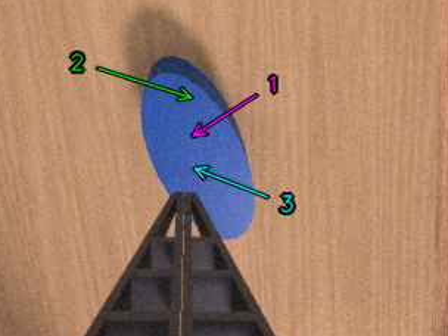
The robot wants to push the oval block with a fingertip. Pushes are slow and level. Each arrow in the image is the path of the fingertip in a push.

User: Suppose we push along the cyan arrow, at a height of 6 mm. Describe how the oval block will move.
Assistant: It slides, and turns clockwise by about 25° (seen from above).
